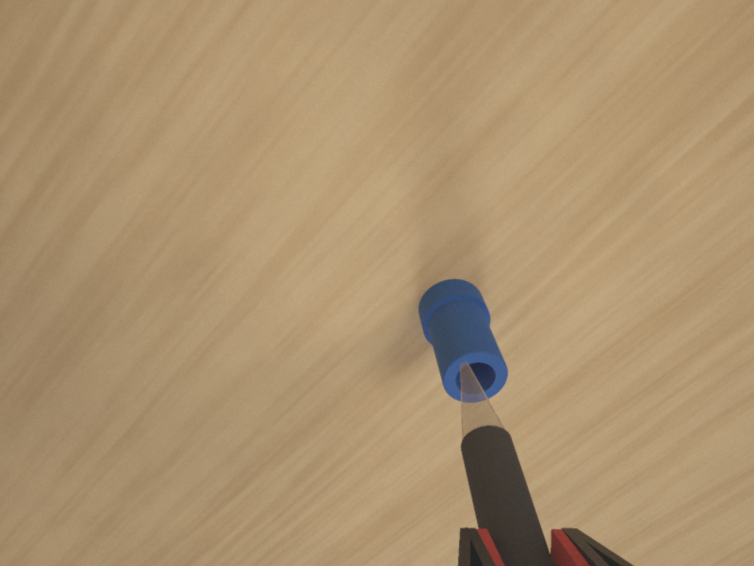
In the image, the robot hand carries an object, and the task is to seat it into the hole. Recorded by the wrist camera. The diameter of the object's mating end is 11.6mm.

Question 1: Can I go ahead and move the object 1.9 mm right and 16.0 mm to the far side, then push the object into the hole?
Yes. It's already straight, so go ahead.
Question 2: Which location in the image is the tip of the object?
[464, 364]
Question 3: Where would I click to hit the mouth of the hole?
[475, 378]
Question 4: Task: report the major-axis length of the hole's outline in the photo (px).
41
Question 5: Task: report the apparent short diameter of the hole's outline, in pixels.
31
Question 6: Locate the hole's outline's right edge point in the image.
[495, 372]
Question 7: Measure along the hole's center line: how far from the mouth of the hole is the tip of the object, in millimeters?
10.7 mm
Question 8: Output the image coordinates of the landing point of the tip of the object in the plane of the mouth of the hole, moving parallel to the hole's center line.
[457, 343]
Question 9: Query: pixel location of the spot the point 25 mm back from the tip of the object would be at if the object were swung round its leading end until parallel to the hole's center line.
[484, 426]
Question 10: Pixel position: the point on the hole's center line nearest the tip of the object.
[483, 401]
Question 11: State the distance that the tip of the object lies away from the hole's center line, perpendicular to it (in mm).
16.1
